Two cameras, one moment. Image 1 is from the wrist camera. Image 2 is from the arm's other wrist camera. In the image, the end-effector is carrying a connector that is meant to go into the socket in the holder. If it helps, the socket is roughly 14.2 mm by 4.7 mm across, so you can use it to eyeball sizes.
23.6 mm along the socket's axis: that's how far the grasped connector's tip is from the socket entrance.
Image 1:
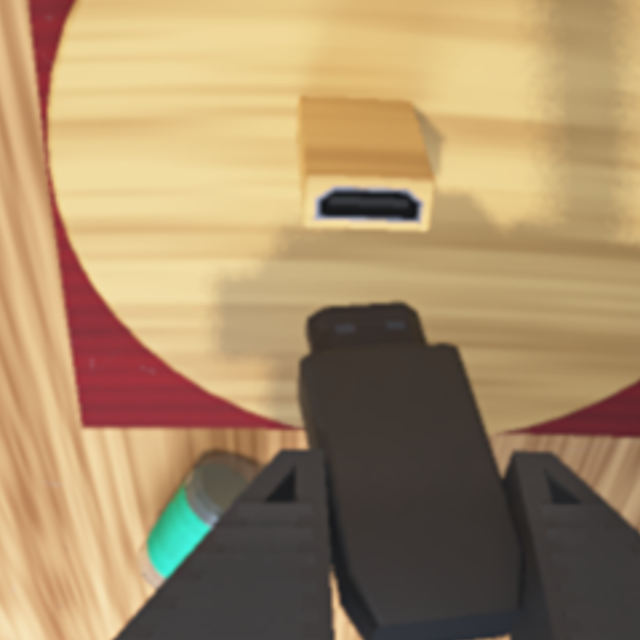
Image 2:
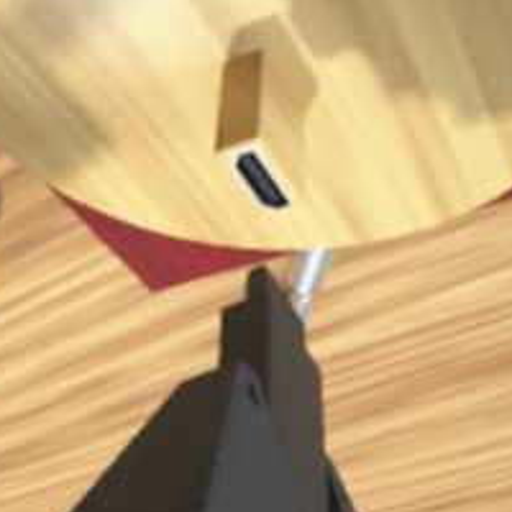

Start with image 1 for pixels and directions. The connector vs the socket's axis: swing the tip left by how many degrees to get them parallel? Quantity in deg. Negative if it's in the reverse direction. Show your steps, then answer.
Tip at (361, 315)
30 mm back along its center line: (415, 515)
If it were straight, that would be at (384, 496)
The difference has a component of 28.2 px right
At about 9.54 px/mm, that's 28.2 / 9.54 = 3.0 mm
Its tail end leans asin(3.0 / 30) = 6° that way, so its tip points left
=> -6
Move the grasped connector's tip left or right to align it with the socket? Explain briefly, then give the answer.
Tip at (361, 315), socket at (369, 204)
Gap along the axis ≈ 23.6 mm
Pushed straight in, it lands at (347, 213)
Its miss has a component of 23.3 px left
Scale that way ≈ 7.1 px/mm
Offset = 23.3 / 7.1 = 3.3 mm
=> right
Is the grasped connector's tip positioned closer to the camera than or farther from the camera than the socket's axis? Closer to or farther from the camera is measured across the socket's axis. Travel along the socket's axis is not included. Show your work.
Image 1: tip at (361, 315), socket at (369, 204)
Image 2: tip at (272, 298), socket at (260, 182)
Let g be the gap along the axis, d the offset away from image 1's camera, and s the offset to the right in image 1
s ≈ -3.3 mm
In image 1 it looks 13.4 mm out along the axis: 0.54 g + 0.84 d + 0.02 s = 13.4
In image 2 it looks 17.8 mm out along the axis: 0.7 g - 0.48 d - 0.54 s = 17.8
Solving: g = 23.5 mm, d = 0.9 mm
=> farther
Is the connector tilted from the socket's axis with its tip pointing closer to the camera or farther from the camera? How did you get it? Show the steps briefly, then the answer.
If it were straight, the connector would be seen about 39° from end-on
It's seen about 47° from end-on
Its tail end leans 47 - 39 = 8° farther from the camera, so its tip points closer to the camera
=> closer
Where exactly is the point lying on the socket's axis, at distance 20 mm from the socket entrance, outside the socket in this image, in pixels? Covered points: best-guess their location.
(384, 288)
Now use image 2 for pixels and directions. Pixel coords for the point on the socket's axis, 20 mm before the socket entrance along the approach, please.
(255, 271)
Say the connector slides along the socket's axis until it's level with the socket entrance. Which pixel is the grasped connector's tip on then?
(277, 190)
